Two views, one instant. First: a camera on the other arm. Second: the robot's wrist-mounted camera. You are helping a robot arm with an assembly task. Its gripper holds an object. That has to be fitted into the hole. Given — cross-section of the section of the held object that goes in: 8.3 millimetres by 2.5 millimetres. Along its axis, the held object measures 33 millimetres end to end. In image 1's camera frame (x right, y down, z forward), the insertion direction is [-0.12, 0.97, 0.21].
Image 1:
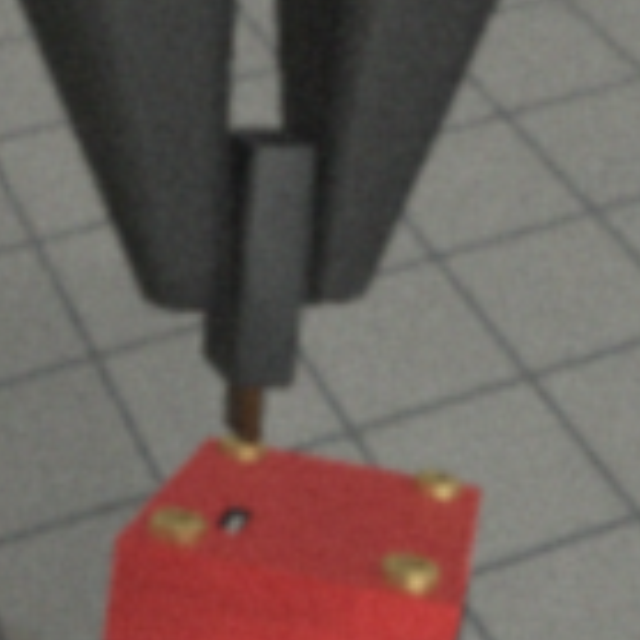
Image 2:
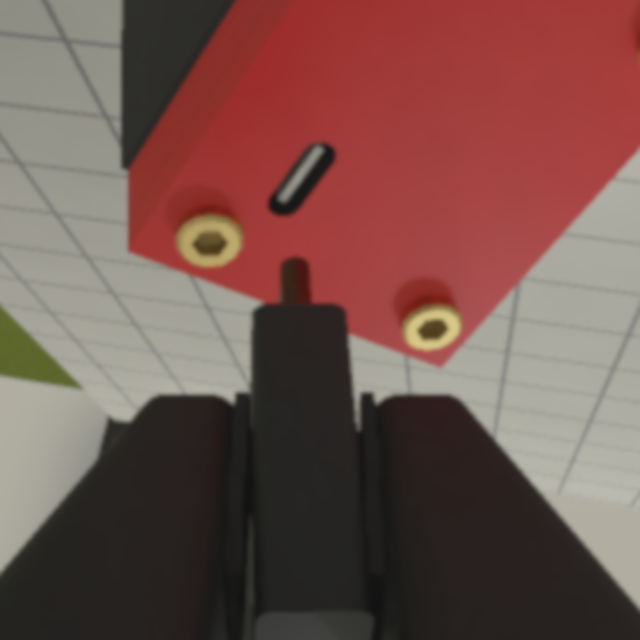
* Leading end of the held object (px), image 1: (241, 433)
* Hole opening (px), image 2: (301, 180)
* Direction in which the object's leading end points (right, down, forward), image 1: [-0.06, 0.96, 0.28]
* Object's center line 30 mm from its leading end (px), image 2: (309, 621)
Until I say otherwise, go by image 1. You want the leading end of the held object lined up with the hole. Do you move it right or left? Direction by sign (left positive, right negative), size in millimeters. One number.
-0.6
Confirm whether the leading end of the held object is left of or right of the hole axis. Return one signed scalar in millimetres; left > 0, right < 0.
0.6
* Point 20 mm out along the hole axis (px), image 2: (331, 338)
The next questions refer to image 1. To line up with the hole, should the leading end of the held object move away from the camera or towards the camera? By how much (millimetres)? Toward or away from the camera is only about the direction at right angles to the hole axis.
Away, 3.6 mm
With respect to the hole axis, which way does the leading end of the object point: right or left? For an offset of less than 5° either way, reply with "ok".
ok
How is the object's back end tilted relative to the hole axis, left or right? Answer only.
Left
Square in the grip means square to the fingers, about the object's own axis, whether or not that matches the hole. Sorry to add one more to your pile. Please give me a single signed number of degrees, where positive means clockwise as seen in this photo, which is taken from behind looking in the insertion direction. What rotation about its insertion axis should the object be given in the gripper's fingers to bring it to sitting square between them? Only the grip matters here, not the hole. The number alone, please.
-2.5
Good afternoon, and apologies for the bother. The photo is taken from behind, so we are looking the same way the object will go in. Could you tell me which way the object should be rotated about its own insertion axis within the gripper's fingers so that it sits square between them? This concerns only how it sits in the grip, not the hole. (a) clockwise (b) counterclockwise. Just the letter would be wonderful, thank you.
b
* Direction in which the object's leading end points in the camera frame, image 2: [-0.04, -0.65, 0.75]
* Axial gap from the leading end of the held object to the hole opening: 11.0 mm
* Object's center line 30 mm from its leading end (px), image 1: (264, 162)
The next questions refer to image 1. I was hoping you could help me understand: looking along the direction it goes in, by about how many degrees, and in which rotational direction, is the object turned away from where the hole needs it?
29.6° counterclockwise
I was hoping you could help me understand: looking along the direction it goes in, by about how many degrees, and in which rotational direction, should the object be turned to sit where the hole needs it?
29.6° clockwise
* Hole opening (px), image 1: (234, 518)
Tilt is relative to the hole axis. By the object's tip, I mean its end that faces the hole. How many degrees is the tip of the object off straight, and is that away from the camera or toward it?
4.5°, away from the camera
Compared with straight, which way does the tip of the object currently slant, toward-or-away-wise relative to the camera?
Away from the camera
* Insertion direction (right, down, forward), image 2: [-0.12, -0.61, 0.78]
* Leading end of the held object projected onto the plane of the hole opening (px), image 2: (280, 209)
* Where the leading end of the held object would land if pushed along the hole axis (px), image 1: (227, 528)
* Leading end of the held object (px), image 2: (293, 290)
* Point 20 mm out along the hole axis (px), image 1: (258, 347)
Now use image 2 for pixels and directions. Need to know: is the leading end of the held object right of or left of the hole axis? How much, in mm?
Left, 2.3 mm
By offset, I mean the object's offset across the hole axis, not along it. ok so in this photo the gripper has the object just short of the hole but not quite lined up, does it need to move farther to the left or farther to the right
farther to the right
